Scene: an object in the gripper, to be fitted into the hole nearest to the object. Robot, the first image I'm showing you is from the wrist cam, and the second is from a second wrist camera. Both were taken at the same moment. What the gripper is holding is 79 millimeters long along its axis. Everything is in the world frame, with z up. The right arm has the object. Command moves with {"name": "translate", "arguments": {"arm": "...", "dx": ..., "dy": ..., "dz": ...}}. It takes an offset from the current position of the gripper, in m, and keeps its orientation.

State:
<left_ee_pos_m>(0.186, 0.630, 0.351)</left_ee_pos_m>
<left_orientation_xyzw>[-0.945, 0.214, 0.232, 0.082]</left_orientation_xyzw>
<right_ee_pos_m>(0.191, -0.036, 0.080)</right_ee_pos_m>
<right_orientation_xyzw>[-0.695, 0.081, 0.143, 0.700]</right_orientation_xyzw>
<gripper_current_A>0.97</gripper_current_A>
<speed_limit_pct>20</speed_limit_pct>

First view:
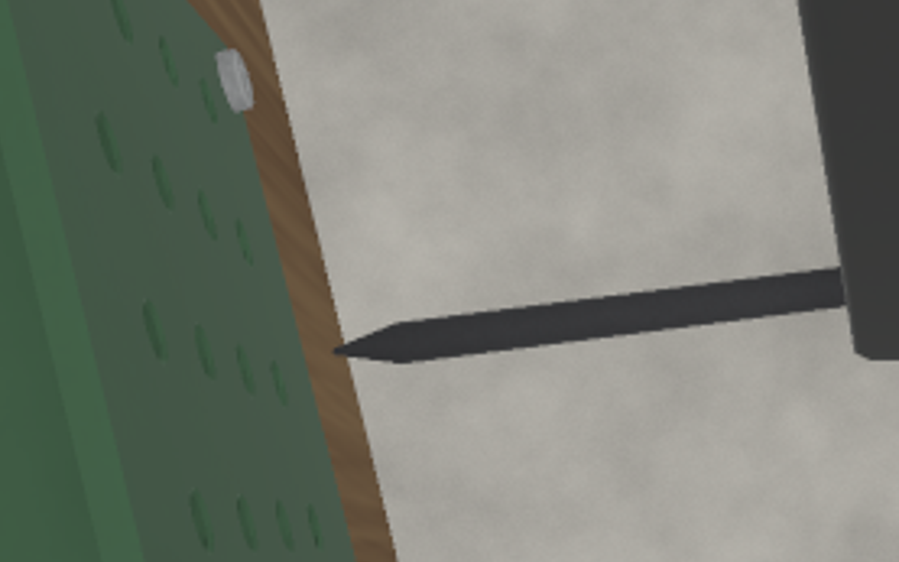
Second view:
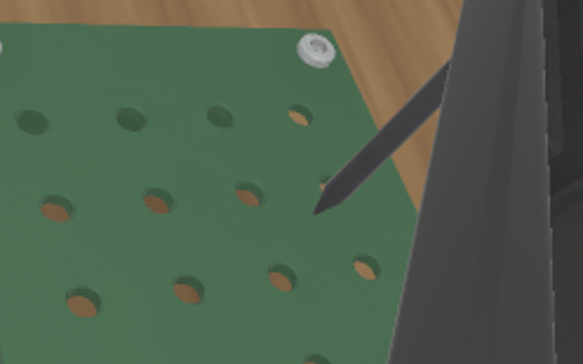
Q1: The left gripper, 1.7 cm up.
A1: {"name": "translate", "arguments": {"arm": "left", "dx": 0.000, "dy": 0.000, "dz": 0.017}}

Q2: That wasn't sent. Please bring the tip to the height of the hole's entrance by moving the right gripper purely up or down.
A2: {"name": "translate", "arguments": {"arm": "right", "dx": 0.000, "dy": 0.000, "dz": -0.008}}
